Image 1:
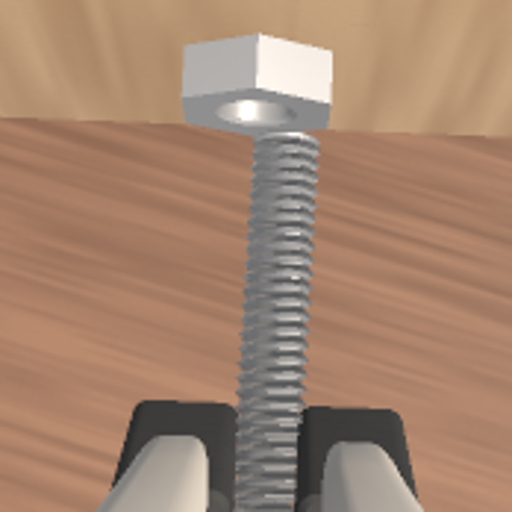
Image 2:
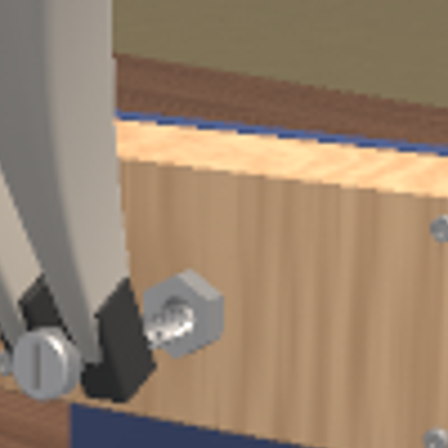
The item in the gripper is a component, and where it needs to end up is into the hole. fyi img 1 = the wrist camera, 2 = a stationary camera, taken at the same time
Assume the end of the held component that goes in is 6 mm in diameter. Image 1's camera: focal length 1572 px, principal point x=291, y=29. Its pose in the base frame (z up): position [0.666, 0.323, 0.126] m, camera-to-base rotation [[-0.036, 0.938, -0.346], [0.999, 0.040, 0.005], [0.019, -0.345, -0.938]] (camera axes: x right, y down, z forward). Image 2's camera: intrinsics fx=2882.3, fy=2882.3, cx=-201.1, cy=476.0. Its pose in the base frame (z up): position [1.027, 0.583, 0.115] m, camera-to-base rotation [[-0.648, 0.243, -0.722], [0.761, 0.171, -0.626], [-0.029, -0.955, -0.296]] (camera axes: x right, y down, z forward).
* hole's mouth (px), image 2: x=175, y=317
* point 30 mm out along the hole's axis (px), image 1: x=240, y=468
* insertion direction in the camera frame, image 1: [0.04, -0.94, 0.35]
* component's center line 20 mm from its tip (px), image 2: x=112, y=343
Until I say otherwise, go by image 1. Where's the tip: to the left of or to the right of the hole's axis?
right
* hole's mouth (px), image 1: x=256, y=113
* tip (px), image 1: x=286, y=140
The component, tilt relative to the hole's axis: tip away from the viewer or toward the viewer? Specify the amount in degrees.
2° away
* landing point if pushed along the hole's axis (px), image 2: x=189, y=319
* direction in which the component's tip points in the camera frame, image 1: [0.06, -0.93, 0.37]
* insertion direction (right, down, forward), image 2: [0.65, -0.24, 0.72]
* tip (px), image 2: x=181, y=322
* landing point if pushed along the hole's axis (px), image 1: x=287, y=115
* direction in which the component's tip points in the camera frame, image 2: [0.67, -0.21, 0.72]
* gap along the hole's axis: 2.3 mm
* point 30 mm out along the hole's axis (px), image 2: x=73, y=354
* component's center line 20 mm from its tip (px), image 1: x=272, y=371
